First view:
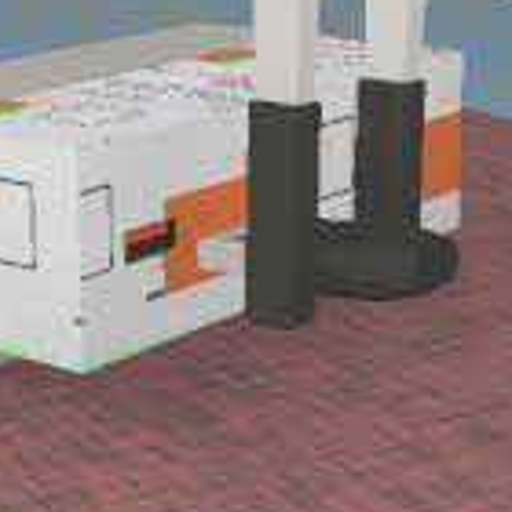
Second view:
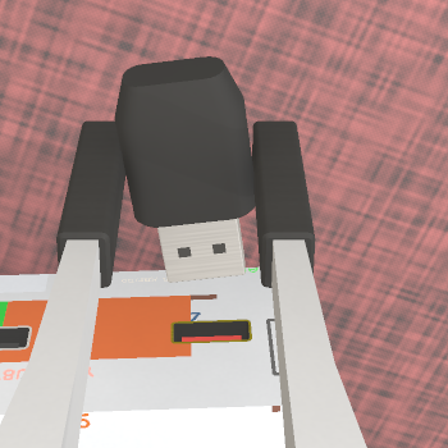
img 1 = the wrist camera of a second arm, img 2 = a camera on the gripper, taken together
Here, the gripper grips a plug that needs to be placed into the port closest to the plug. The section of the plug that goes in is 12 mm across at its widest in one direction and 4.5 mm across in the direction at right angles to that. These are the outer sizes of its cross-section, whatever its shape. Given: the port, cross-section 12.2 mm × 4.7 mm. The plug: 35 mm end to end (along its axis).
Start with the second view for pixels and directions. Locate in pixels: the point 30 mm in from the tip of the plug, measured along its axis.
[178, 104]
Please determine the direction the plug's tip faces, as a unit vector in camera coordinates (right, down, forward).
[0.13, 0.86, 0.49]
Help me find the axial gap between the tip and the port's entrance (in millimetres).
12.7 mm
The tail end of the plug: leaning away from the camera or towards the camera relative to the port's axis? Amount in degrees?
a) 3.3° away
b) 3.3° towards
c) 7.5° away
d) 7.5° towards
b
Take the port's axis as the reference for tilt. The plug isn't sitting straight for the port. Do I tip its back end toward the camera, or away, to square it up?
Away
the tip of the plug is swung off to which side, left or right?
right
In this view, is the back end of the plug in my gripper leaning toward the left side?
Yes
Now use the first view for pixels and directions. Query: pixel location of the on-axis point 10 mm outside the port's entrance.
[202, 250]
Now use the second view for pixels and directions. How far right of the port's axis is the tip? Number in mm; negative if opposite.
-0.4
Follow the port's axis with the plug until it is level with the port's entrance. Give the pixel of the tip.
[208, 335]
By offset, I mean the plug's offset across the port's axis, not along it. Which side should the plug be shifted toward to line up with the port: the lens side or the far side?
the far side
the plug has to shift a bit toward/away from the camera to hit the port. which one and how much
away, 1.1 mm
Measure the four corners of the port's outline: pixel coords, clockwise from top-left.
[173, 323], [248, 321], [249, 339], [173, 342]
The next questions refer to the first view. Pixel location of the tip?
[218, 246]
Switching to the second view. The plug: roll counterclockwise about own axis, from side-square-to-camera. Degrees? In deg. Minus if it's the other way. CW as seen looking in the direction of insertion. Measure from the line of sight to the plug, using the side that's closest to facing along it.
-5.9
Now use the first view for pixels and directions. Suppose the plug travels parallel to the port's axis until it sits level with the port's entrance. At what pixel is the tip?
[152, 233]
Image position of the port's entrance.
[151, 240]
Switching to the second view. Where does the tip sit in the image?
[206, 270]
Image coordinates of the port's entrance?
[211, 331]
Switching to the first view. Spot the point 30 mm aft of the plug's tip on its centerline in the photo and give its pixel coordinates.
[401, 263]
